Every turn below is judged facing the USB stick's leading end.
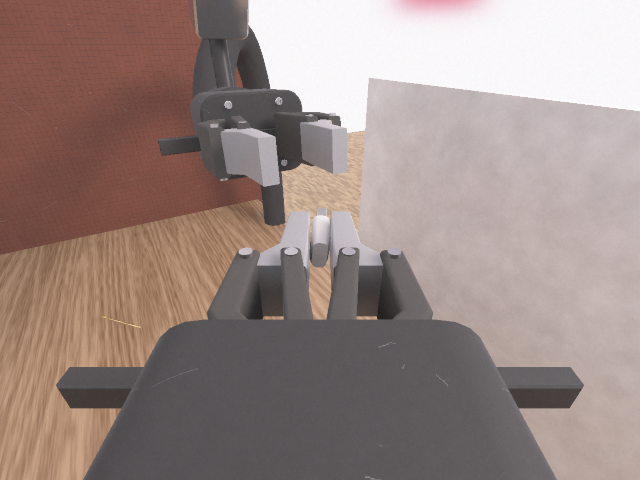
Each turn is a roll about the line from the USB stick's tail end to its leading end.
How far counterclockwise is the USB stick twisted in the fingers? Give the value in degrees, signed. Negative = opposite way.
6
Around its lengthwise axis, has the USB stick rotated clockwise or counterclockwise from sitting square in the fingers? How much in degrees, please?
6 deg counterclockwise
